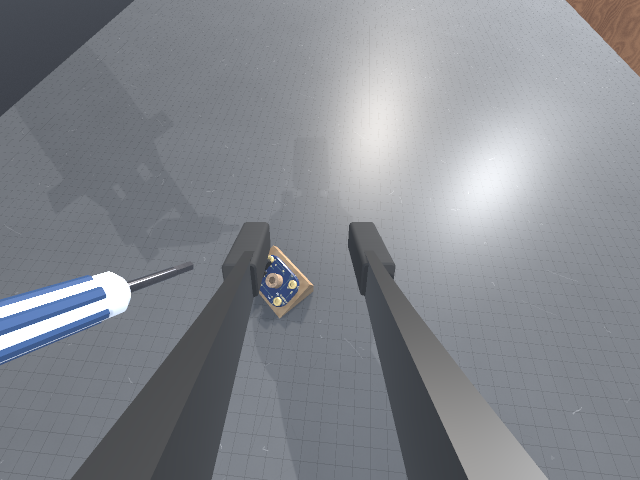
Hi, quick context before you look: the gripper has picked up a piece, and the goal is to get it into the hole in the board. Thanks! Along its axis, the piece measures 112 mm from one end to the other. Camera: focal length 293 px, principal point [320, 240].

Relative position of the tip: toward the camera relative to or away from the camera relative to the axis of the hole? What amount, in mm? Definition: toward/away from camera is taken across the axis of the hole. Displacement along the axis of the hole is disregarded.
Away, 3.9 mm

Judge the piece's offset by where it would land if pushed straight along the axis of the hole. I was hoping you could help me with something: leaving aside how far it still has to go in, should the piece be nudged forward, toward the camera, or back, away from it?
forward

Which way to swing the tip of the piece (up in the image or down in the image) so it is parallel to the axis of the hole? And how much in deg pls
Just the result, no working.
Down, 26°

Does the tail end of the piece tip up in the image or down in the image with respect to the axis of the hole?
Down

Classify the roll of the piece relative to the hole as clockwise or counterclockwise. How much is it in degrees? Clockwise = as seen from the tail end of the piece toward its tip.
Can't tell exactly from this view: probably between 25° clockwise and 14° counterclockwise. A closer look or another angle would help.

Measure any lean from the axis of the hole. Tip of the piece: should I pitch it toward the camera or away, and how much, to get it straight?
Away, 4°
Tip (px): [191, 265]
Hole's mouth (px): [271, 280]
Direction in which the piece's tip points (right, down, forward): [0.45, -0.21, 0.87]
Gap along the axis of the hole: 73.8 mm
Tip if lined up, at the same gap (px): [197, 266]
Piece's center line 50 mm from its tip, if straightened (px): [81, 245]
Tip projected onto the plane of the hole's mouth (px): [267, 279]
